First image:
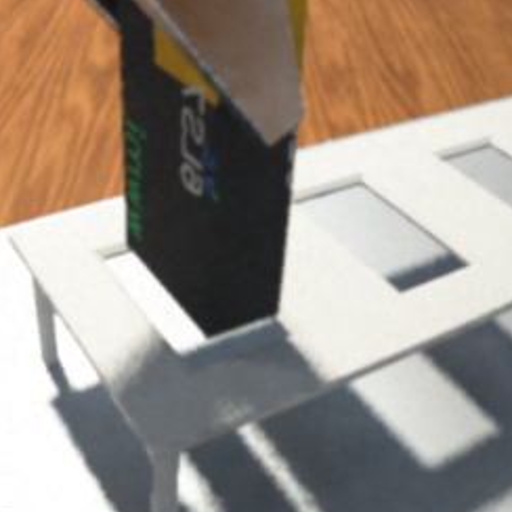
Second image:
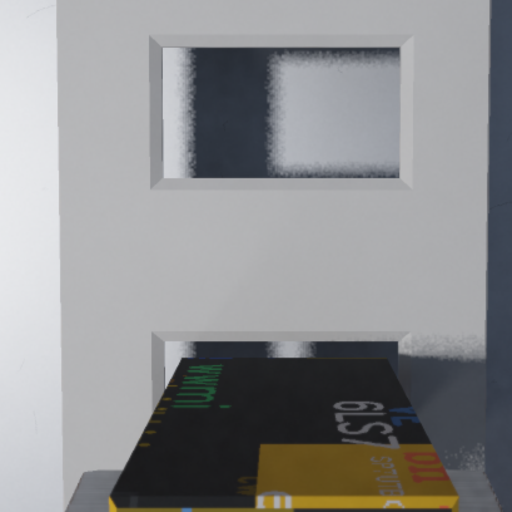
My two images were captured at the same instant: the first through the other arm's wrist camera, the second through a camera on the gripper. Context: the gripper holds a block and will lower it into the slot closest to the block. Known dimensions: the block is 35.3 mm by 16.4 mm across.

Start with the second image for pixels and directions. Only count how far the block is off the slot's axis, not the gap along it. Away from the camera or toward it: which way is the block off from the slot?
toward

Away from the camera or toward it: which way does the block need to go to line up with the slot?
away
